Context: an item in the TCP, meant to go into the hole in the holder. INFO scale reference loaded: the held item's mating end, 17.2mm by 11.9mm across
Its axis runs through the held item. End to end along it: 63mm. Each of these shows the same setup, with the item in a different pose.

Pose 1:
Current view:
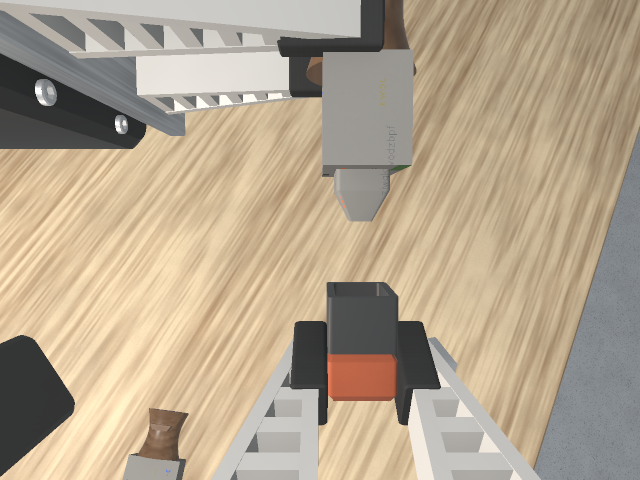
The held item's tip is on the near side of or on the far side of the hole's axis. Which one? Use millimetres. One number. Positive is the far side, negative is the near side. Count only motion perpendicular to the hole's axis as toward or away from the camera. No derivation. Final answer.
0.0
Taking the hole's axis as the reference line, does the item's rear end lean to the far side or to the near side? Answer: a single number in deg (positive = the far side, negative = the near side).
0
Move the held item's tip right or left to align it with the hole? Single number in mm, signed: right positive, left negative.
0.0
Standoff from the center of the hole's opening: 16.4 mm

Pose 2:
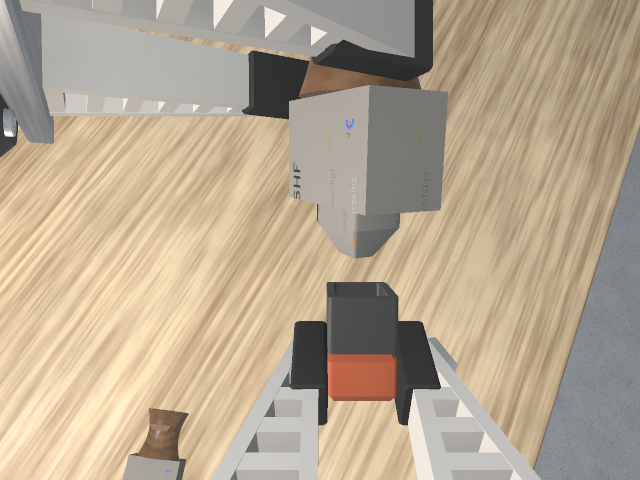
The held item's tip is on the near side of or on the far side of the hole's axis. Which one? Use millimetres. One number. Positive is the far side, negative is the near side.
-5.9
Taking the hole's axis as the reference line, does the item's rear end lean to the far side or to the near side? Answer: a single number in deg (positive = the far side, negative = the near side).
-8
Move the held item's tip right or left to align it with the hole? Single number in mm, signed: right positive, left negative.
0.9
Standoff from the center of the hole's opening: 9.1 mm
